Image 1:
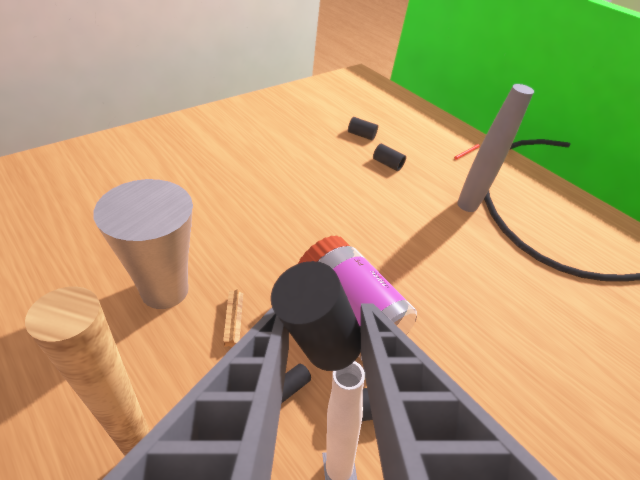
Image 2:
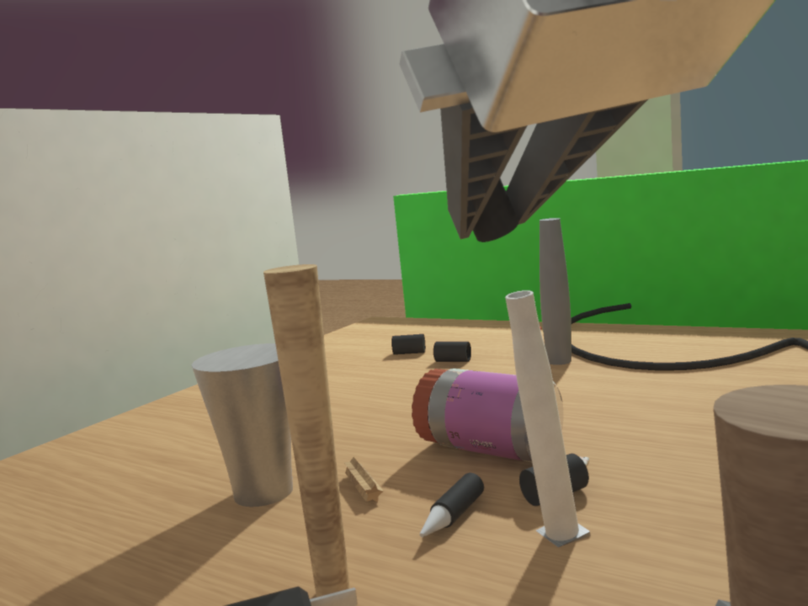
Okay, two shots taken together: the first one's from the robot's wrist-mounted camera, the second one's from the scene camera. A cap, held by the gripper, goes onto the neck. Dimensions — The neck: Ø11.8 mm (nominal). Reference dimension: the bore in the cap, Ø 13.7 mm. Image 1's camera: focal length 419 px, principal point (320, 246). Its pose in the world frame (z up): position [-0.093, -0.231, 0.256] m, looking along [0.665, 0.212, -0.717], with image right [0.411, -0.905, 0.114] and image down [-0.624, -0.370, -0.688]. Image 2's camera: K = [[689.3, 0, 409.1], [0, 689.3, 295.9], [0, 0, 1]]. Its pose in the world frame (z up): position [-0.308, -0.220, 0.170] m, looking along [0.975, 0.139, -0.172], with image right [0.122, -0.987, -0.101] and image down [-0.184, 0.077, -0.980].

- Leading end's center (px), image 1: (334, 342)
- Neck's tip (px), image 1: (348, 374)
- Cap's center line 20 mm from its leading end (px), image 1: (316, 311)
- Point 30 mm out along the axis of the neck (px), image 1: (352, 330)
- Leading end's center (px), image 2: (497, 231)
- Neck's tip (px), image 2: (519, 294)
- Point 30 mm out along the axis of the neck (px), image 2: (506, 226)
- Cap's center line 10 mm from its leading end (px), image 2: (488, 209)
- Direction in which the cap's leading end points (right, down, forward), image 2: [0.42, 0.84, 0.35]
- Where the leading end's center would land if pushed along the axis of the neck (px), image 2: (510, 299)
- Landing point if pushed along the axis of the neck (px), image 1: (332, 384)

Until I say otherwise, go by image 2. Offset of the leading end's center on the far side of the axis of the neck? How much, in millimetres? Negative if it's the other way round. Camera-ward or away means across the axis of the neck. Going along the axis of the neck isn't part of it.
-6

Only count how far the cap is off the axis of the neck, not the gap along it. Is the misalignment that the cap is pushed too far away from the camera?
No

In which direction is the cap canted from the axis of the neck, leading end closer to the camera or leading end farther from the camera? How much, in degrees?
10 degrees farther

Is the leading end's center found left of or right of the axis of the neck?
Left

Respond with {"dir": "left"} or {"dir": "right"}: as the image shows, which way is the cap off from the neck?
{"dir": "left"}

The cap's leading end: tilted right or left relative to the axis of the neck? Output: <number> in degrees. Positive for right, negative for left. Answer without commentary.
12

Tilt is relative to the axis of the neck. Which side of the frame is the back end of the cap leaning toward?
Left

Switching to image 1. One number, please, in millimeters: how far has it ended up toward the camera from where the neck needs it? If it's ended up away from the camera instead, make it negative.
+4 mm

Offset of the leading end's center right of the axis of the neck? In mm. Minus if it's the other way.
-6

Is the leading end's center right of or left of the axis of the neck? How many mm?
6 mm left
